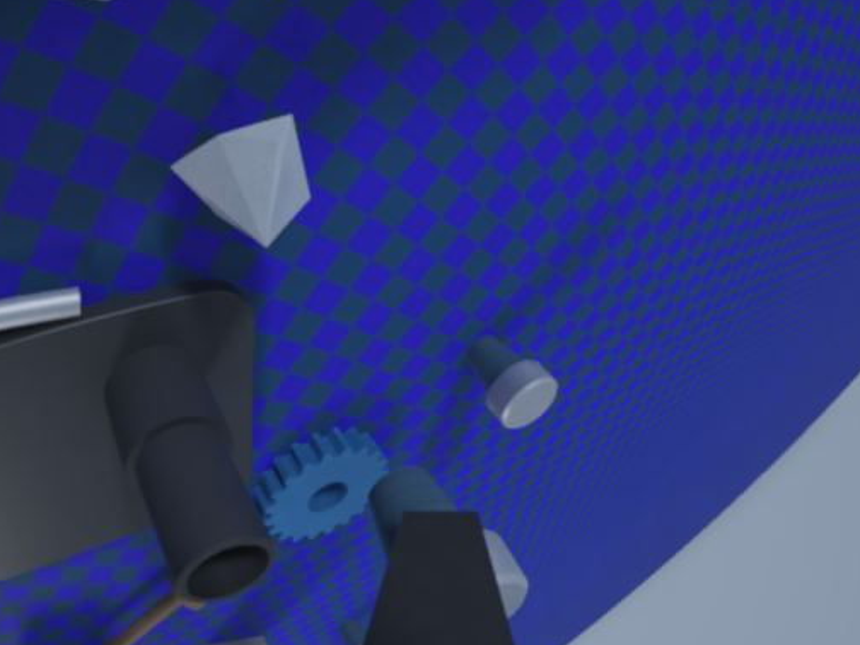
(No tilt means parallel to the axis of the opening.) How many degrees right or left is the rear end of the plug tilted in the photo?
6.2° left.
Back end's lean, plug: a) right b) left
b
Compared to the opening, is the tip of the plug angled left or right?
Right.
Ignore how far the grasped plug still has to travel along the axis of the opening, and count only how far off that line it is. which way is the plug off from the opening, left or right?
right
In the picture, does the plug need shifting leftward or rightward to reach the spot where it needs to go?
It needs shifting leftward.
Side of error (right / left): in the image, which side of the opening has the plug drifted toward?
Right
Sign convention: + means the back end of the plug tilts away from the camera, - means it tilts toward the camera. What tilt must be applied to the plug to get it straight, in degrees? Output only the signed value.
+6.8
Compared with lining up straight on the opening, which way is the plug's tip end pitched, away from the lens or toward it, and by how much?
Away from the lens, 6.8°
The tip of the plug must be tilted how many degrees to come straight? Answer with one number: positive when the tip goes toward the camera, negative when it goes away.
+6.8°
